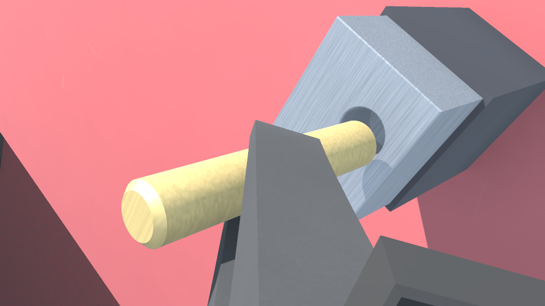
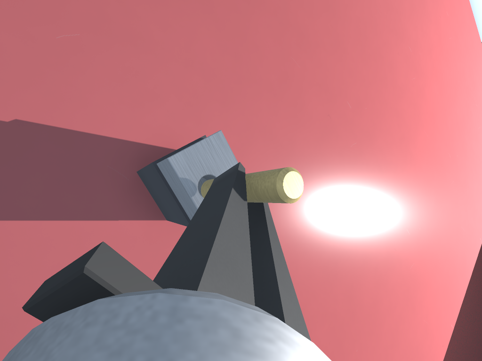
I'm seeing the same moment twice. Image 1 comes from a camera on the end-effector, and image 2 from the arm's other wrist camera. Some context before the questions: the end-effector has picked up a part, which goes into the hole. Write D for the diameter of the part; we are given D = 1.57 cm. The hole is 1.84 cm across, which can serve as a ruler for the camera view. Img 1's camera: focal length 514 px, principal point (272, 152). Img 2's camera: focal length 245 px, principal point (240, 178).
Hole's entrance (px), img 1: (360, 133)
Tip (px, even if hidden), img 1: (359, 142)
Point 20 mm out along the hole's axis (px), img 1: (326, 144)
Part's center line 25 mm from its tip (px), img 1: (313, 158)
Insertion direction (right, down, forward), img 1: [0.67, -0.20, 0.72]
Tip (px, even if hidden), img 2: (209, 190)
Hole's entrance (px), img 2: (209, 186)
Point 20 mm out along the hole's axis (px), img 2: (221, 185)
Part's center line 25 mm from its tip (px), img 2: (225, 189)
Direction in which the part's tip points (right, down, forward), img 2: [-0.52, 0.07, 0.85]
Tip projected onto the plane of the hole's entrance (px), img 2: (206, 190)
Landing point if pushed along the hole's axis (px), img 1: (370, 139)
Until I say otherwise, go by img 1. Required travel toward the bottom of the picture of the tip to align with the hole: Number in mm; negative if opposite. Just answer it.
-2.8
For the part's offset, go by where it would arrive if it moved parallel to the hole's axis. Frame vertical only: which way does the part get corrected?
Toward the top
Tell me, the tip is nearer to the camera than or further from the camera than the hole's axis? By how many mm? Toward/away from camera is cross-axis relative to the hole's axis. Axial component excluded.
Nearer, 2.9 mm
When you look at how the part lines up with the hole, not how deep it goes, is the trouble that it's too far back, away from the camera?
No
